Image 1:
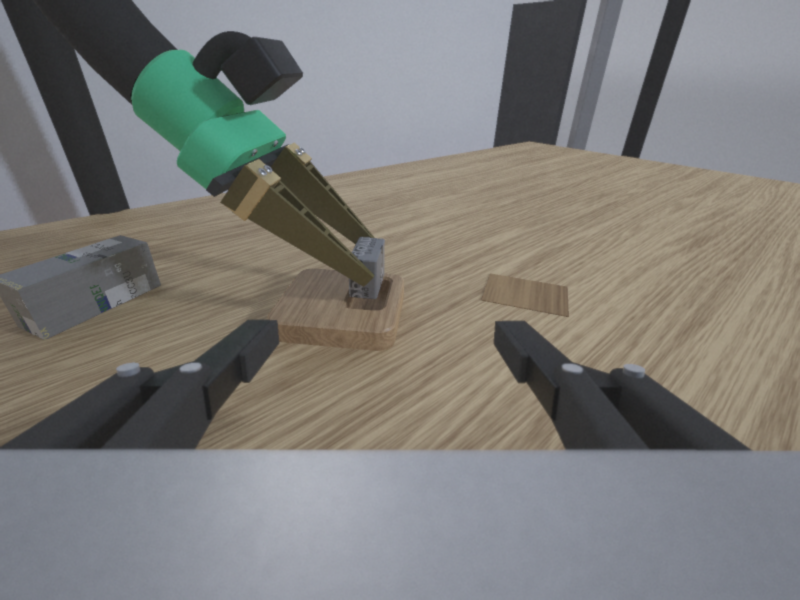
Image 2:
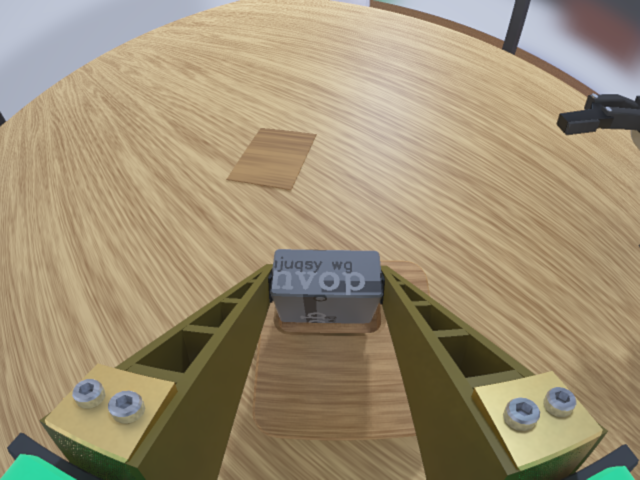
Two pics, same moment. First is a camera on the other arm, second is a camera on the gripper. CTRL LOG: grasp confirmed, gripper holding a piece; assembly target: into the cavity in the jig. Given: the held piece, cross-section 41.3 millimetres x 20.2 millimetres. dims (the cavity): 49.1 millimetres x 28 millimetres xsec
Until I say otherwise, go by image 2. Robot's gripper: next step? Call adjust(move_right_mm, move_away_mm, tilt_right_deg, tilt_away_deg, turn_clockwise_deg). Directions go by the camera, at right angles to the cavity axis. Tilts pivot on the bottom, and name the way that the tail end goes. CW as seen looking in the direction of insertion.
adjust(2.0, 1.4, 0, 0, 0)
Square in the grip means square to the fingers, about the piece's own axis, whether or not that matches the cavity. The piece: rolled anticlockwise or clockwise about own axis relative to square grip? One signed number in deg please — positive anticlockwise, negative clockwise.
0
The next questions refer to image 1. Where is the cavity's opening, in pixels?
(369, 291)
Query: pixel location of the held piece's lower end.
(367, 285)
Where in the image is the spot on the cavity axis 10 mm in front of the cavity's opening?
(368, 279)
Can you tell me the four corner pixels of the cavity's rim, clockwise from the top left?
(357, 275), (391, 278), (382, 309), (343, 306)
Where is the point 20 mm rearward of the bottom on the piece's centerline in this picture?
(367, 261)
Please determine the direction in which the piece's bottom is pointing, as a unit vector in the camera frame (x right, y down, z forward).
[-0.03, 0.86, 0.52]
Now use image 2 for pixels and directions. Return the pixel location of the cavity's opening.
(330, 303)
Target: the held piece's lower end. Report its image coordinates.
(325, 302)
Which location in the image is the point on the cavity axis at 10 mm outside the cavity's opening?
(330, 295)
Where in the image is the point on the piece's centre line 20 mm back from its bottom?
(326, 284)
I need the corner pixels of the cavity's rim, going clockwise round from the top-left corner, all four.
(281, 276), (378, 278), (382, 331), (276, 330)
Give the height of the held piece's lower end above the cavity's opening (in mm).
4.2
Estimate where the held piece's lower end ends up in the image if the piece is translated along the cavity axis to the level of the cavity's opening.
(325, 306)
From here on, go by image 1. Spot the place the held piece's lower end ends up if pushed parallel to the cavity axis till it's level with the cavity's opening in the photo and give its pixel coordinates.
(367, 289)
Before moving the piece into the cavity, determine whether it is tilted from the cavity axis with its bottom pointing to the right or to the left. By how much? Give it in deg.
0°
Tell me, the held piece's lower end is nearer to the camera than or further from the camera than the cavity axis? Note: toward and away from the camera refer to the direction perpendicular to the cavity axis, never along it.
Further
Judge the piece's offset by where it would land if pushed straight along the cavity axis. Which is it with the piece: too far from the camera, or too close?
Too far from the camera, 2.2 mm.
